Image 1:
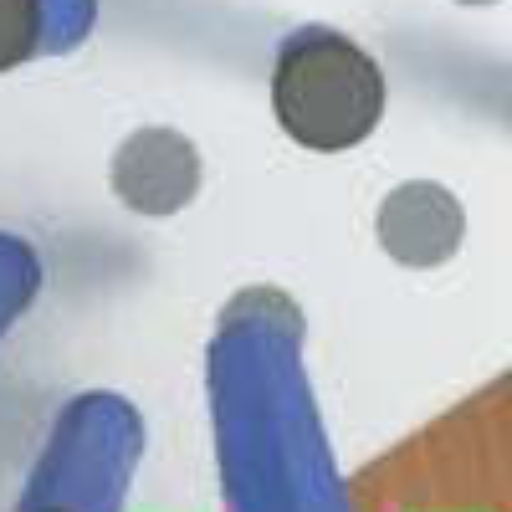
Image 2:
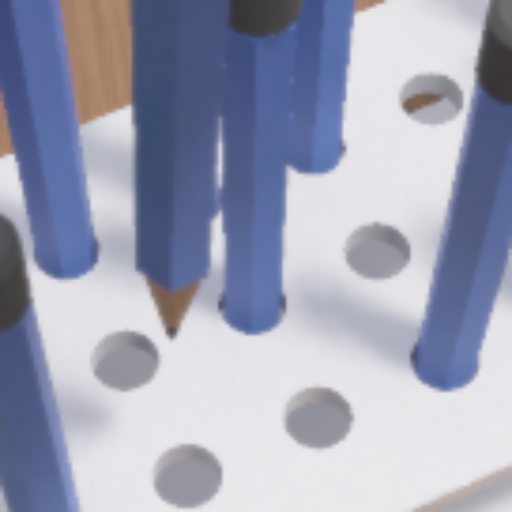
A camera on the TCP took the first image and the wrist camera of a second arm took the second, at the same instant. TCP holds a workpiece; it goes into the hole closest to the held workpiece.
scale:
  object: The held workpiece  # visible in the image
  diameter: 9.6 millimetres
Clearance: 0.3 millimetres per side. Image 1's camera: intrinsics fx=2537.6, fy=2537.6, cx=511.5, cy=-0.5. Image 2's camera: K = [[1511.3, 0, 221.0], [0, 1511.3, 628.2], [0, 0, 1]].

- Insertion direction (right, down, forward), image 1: [-0.09, -0.01, 1.00]

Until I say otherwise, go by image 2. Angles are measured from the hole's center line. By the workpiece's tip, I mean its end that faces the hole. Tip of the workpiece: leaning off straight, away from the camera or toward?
Away

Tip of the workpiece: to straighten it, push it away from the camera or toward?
Toward
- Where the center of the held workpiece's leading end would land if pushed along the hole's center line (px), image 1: (245, 285)
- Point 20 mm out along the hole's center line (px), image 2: (182, 408)
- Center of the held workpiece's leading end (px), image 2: (171, 336)
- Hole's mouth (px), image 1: (261, 329)
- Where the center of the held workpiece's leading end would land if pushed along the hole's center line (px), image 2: (179, 444)
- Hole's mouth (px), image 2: (187, 476)
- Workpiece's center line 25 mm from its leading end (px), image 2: (174, 231)

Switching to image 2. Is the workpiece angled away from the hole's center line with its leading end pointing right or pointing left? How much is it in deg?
2.8° left
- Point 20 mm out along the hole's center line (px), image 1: (259, 356)

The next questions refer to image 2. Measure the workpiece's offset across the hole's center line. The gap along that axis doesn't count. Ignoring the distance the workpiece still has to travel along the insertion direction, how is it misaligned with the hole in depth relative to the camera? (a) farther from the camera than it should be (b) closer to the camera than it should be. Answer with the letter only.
a
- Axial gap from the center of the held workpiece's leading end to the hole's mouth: 29.6 mm
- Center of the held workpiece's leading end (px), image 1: (240, 322)
